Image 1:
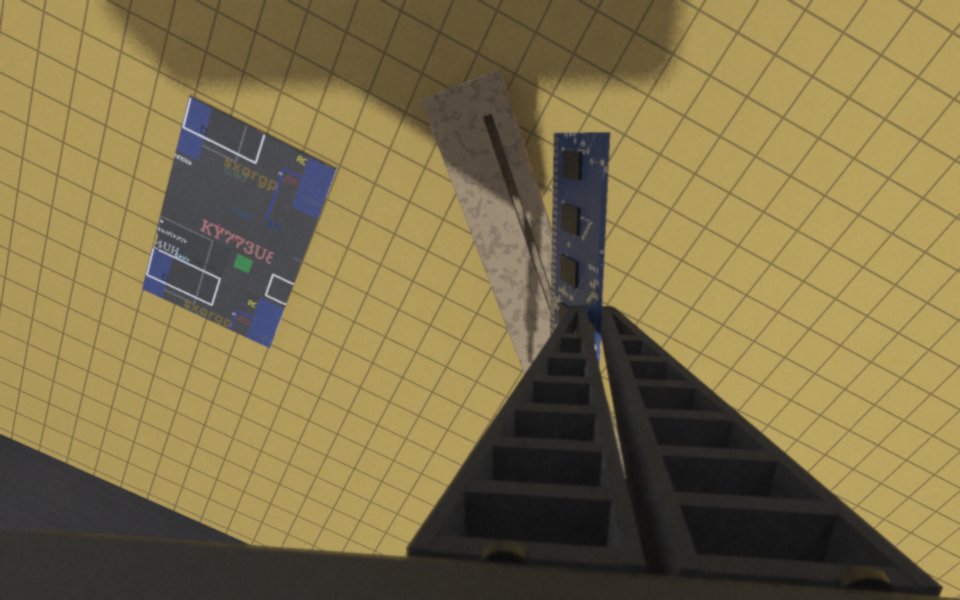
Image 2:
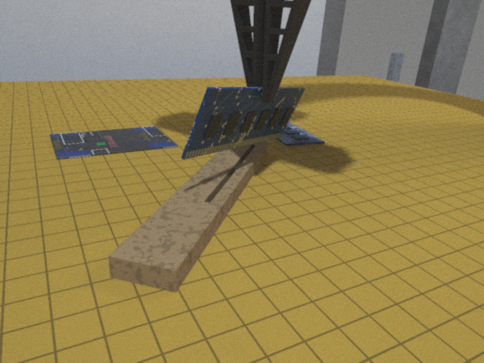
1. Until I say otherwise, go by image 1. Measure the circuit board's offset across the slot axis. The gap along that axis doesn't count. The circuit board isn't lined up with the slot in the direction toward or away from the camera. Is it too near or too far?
Too far
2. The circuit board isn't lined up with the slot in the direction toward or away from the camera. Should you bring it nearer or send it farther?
Nearer
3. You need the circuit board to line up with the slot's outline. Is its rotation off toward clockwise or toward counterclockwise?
It's off toward clockwise.
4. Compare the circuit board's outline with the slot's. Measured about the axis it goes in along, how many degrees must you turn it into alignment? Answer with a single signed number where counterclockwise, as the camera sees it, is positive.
+20 degrees
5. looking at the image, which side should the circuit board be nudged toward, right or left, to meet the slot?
left
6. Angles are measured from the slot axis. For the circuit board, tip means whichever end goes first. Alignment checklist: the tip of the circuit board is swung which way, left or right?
left
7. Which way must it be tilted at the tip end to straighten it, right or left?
right
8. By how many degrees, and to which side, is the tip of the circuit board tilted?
19° to the left
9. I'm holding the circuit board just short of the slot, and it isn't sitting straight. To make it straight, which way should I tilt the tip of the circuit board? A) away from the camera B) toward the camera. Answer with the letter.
B
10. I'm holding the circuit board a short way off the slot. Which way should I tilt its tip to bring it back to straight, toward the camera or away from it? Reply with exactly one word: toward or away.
toward
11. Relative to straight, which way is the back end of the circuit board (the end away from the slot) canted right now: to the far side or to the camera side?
Camera side
